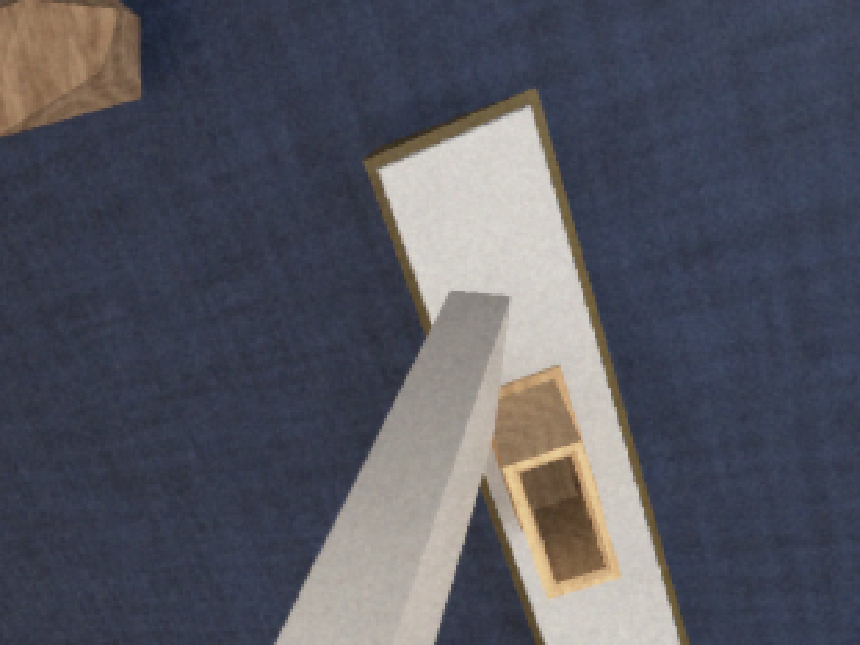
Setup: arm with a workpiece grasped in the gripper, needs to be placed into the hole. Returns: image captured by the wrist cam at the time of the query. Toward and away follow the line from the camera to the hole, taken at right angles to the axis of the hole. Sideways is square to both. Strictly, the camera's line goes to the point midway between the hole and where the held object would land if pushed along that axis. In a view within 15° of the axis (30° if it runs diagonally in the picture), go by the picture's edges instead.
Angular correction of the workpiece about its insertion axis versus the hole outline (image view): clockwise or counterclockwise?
counterclockwise

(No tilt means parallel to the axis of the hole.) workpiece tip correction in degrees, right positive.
-13

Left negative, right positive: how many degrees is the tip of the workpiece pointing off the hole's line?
13°

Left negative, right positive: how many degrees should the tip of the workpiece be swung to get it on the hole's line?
-13°

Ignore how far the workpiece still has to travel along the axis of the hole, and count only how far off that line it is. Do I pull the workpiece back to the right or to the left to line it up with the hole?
right

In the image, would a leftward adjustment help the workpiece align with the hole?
No

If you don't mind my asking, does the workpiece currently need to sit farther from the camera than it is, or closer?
farther

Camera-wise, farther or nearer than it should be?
Nearer

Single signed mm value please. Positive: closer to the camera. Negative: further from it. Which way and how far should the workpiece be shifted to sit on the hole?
-38
